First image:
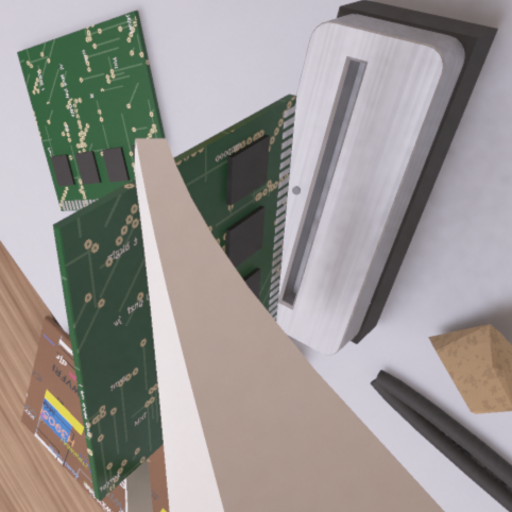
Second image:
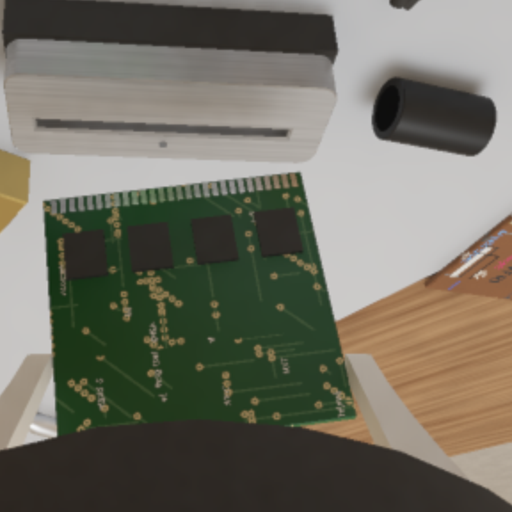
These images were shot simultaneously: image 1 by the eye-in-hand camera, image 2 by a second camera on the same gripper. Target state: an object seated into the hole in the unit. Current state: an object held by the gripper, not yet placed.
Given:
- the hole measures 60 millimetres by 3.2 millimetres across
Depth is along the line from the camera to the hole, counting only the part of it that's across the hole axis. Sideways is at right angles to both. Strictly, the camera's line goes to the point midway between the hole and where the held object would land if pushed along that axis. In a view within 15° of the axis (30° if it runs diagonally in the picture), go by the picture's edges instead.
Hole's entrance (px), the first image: (316, 198)
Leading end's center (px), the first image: (281, 233)
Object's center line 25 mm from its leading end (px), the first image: (208, 288)
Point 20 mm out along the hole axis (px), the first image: (268, 228)
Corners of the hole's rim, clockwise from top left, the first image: (348, 60), (363, 64), (291, 307), (280, 301)
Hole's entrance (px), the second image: (164, 130)
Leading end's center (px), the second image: (172, 187)
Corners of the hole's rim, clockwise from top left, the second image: (35, 120), (289, 131), (286, 139), (36, 129)
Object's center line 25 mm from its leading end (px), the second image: (187, 284)
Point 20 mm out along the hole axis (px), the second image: (166, 200)
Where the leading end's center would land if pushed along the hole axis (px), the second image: (170, 124)
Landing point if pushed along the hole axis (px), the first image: (323, 206)
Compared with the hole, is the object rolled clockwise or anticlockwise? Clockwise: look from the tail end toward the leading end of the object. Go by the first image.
Anticlockwise
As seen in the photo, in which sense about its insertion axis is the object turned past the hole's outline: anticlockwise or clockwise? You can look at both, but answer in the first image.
anticlockwise
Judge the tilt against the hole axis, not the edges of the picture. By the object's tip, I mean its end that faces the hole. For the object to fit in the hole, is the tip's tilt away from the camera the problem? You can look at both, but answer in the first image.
No
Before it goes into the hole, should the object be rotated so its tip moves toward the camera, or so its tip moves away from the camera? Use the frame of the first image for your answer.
It should be rotated so its tip moves away from the camera.
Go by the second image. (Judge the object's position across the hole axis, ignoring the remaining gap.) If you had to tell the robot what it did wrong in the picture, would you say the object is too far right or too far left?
I'd say it's too far right.
